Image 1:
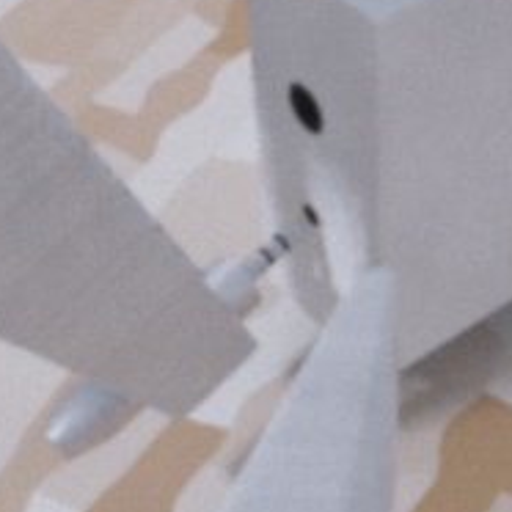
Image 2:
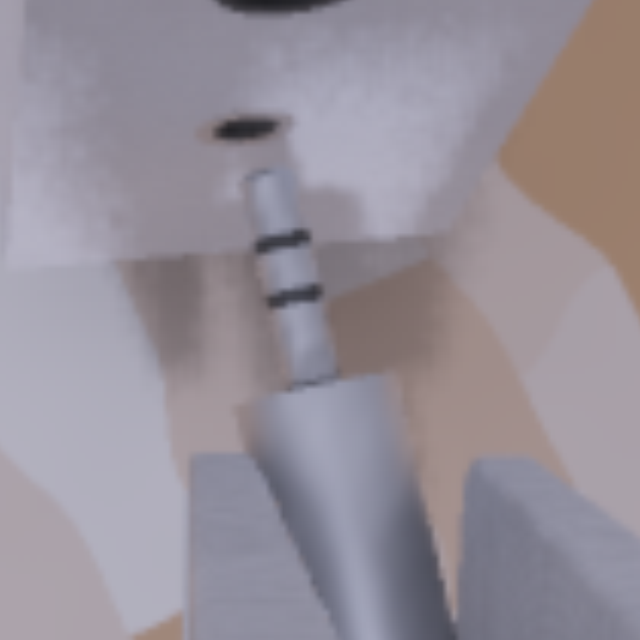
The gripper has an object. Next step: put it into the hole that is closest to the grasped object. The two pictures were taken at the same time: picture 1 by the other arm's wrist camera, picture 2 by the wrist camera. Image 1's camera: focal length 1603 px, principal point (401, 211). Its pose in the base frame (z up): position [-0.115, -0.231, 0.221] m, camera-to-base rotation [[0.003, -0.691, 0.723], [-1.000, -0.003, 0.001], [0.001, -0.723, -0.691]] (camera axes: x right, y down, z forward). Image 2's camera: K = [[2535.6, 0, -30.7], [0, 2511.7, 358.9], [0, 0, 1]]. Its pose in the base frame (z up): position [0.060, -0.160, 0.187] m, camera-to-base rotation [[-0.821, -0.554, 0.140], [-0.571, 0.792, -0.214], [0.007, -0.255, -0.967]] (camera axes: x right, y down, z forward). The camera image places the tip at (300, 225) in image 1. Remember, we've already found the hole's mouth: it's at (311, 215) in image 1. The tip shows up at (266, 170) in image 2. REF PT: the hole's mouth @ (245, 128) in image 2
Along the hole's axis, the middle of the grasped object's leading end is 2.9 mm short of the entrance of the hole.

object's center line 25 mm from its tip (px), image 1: (189, 324)
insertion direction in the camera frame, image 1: [0.77, -0.44, 0.46]
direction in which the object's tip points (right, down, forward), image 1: [0.68, -0.62, 0.40]
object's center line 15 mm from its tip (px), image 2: (318, 404)
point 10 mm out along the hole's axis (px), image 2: (264, 280)
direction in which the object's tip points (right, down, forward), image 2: [-0.20, -0.98, 0.08]
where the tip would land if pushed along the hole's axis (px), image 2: (260, 126)
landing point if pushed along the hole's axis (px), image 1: (314, 217)

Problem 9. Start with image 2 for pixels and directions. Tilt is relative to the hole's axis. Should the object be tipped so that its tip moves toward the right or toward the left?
Its tip should move toward the right.

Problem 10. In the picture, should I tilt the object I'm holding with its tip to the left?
No

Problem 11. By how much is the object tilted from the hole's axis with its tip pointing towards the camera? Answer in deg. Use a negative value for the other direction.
11

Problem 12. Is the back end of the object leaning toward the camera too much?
No
